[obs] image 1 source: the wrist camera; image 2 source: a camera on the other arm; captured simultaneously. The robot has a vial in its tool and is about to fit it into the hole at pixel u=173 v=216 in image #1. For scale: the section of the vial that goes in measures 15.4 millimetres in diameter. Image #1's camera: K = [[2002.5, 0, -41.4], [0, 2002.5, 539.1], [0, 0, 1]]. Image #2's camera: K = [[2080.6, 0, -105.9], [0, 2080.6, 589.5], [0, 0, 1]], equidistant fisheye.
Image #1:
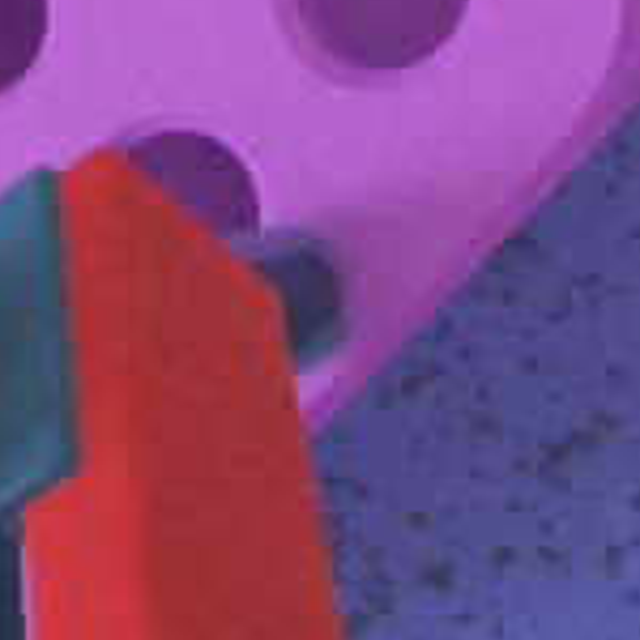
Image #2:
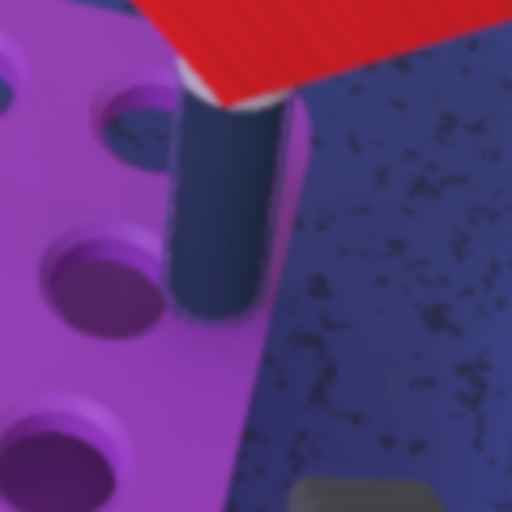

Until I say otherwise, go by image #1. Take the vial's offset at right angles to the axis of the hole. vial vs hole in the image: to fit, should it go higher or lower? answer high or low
high
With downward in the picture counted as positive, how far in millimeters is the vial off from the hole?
+12.5 mm
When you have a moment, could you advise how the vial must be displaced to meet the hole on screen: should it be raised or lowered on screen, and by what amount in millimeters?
Raised, 12.5 mm
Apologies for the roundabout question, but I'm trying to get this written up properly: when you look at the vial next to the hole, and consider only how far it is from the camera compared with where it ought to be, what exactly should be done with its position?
Move it farther from the camera
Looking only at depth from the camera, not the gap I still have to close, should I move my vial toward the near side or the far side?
Toward the far side.
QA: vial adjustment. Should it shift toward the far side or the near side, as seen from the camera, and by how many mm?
Far side, 7.6 mm
